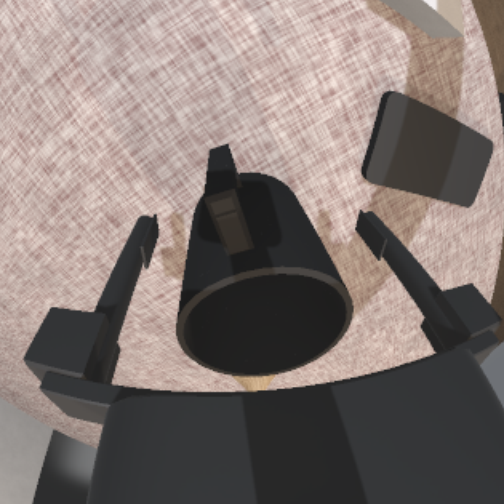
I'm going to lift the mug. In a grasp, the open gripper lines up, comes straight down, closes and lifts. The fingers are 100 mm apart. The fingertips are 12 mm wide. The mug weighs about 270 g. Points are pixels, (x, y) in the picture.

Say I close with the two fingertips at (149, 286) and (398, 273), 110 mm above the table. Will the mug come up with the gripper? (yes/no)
no
